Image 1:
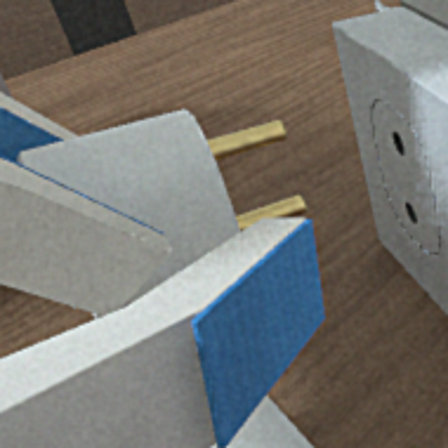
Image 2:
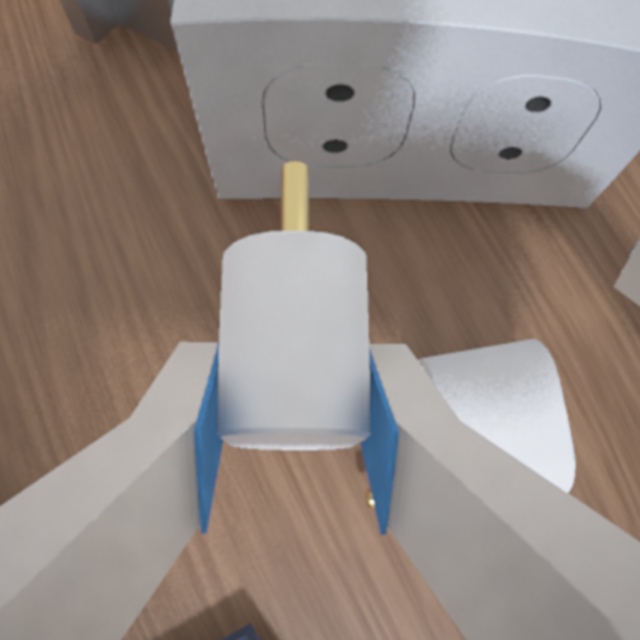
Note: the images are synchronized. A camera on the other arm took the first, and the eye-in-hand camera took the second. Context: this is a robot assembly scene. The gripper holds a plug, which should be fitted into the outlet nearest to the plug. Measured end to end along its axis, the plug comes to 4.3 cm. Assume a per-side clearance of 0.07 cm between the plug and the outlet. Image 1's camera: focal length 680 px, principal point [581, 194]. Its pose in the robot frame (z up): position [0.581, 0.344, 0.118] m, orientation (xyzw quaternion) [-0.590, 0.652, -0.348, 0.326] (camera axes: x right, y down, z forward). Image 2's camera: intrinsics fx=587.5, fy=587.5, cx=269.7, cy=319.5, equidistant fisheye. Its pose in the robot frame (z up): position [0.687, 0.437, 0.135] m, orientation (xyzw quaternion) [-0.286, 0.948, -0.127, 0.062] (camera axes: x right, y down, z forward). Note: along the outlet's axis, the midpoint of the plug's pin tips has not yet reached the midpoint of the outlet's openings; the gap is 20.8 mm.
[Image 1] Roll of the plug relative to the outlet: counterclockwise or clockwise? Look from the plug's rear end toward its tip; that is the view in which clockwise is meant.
clockwise
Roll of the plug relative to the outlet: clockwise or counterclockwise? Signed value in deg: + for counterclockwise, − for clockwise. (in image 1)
-2
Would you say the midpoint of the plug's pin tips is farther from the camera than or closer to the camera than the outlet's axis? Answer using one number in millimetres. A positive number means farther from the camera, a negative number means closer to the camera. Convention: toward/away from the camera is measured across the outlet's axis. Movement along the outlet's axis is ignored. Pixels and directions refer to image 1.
4.1
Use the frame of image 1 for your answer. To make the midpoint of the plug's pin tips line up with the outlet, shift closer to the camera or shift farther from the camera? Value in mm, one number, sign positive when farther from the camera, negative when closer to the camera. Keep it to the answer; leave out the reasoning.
-4.1
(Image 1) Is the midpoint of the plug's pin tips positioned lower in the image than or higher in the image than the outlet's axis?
higher
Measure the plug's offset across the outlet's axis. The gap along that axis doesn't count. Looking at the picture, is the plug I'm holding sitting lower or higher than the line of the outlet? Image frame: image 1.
higher
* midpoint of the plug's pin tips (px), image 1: [294, 167]
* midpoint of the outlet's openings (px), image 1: [405, 179]
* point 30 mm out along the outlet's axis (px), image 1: [273, 227]
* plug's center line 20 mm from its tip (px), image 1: [196, 199]
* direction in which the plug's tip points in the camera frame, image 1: [0.78, -0.35, 0.51]
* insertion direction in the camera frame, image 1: [0.78, -0.35, 0.51]
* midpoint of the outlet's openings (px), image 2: [337, 121]
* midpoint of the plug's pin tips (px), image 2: [293, 193]
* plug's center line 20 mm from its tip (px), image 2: [293, 300]
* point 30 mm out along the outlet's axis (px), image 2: [342, 256]
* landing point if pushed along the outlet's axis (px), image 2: [293, 100]
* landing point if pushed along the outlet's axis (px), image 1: [383, 138]
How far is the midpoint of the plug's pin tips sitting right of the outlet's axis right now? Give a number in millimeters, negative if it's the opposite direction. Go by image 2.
-8.6
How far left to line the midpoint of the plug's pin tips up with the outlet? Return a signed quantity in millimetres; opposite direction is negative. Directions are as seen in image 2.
-8.6
